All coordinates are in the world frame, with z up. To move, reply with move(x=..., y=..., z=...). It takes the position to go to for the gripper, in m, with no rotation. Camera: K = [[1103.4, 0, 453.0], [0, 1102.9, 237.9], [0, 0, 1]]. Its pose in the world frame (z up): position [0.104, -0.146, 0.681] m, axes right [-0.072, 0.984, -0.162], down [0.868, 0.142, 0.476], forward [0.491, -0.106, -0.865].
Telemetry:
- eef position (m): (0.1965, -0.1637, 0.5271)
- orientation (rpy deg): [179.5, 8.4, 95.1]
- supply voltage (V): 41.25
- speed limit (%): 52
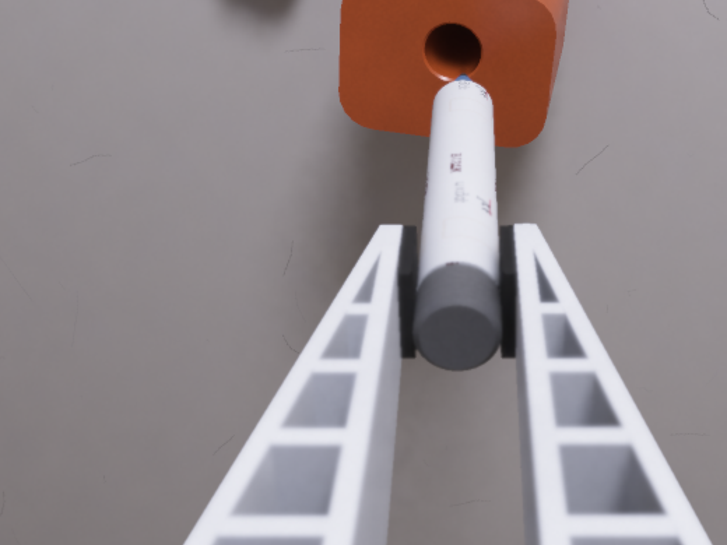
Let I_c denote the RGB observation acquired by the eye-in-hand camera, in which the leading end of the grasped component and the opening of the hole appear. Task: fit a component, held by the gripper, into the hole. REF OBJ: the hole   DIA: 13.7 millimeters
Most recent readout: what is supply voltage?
41.25 V
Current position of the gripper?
(0.1965, -0.1637, 0.5271)
